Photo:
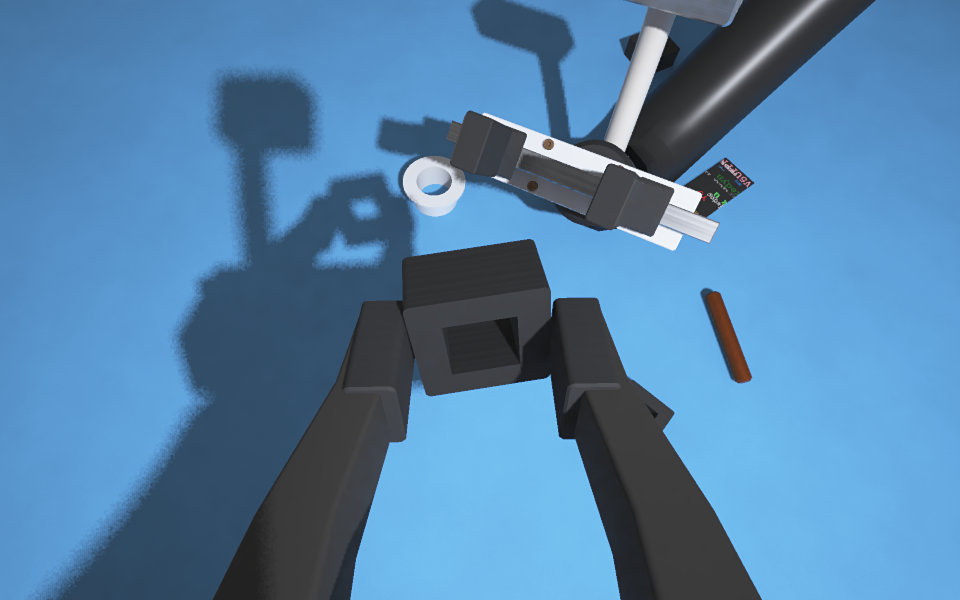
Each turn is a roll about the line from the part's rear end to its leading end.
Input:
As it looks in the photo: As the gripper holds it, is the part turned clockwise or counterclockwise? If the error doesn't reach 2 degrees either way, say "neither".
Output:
counterclockwise
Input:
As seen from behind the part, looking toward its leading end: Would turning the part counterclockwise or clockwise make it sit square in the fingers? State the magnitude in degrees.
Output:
clockwise, 5 degrees
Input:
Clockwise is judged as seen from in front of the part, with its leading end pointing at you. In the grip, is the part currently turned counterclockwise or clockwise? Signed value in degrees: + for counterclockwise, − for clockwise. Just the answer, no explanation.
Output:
-5
